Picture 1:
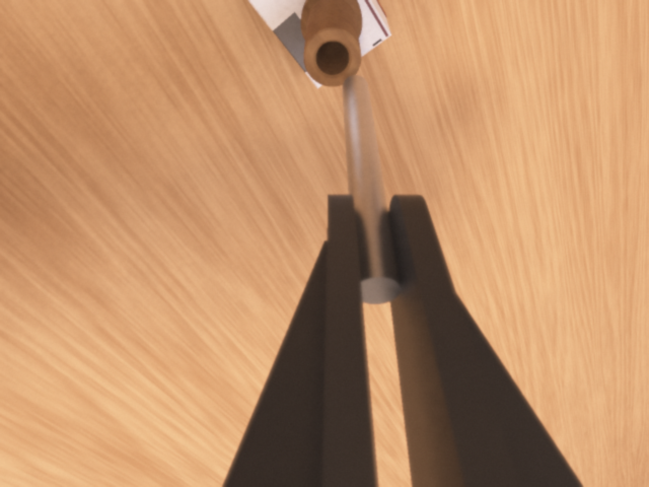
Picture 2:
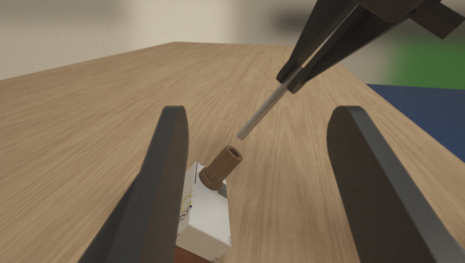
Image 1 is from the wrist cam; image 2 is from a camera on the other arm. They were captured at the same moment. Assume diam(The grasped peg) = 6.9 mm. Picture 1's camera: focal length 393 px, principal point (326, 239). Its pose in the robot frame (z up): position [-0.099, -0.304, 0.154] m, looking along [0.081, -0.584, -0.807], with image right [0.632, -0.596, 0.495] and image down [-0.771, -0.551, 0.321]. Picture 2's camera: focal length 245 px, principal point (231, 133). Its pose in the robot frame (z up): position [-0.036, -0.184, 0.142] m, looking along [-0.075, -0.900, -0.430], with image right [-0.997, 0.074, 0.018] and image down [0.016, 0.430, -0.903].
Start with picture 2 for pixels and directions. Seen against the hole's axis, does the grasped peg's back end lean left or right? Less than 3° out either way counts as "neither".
neither
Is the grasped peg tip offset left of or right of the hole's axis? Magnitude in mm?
Left, 4.9 mm
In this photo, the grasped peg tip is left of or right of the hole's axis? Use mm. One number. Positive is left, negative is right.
4.9
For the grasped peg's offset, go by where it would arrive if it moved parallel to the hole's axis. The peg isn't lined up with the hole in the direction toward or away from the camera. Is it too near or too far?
Too far
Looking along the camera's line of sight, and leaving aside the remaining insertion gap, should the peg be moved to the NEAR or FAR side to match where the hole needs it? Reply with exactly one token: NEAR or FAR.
NEAR
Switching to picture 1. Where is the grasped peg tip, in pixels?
(355, 87)
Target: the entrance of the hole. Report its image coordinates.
(332, 59)
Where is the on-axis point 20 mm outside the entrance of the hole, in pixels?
(333, 94)
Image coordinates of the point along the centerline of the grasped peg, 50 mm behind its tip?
(369, 218)
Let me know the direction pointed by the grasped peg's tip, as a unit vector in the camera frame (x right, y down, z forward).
[0.00, -0.73, 0.69]
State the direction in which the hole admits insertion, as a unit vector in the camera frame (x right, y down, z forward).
[0.00, -0.73, 0.69]
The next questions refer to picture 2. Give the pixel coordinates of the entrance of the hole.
(234, 152)
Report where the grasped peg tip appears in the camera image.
(239, 137)
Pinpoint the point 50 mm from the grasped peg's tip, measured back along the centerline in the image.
(285, 85)
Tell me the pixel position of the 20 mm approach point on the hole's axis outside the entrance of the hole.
(252, 132)
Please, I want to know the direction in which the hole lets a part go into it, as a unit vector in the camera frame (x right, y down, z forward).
[-0.63, 0.72, 0.29]
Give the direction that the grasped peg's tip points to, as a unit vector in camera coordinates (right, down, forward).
[-0.63, 0.72, 0.29]
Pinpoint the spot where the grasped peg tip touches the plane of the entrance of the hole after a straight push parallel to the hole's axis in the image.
(231, 146)
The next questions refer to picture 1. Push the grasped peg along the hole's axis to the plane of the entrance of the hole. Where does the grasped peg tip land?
(353, 72)
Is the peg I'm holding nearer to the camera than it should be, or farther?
It's farther than it should be.
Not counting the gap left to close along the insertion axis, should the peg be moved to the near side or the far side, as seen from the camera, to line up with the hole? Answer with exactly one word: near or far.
near
